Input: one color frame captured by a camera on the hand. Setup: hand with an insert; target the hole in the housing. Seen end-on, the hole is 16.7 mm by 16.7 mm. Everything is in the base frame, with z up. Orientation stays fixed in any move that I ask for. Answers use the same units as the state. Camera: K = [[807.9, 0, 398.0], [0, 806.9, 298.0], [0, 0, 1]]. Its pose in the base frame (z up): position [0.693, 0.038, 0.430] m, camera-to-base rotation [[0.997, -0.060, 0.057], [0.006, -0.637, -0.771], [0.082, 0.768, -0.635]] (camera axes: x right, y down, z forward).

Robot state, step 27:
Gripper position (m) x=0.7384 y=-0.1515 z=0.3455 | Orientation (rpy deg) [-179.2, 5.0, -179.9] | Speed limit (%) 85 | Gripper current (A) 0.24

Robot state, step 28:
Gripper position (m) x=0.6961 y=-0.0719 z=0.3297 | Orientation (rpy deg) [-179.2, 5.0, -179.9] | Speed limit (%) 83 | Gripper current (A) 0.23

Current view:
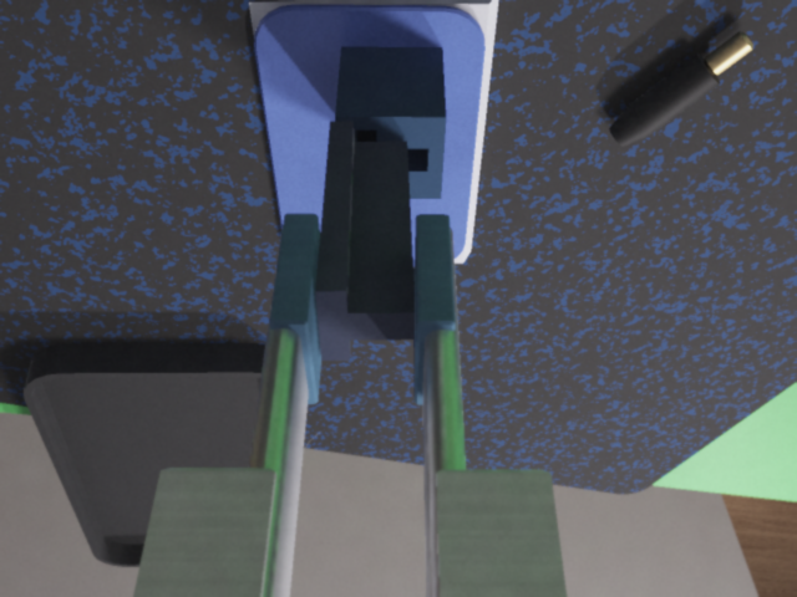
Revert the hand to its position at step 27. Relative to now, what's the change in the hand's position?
x=0.0423 y=-0.0796 z=0.0158

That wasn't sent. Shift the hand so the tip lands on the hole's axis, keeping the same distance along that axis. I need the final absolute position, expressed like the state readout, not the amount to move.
x=0.7007 y=-0.0745 z=0.3301

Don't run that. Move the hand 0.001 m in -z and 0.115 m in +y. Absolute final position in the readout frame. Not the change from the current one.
x=0.6961 y=0.0431 z=0.3287

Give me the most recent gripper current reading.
0.23 A
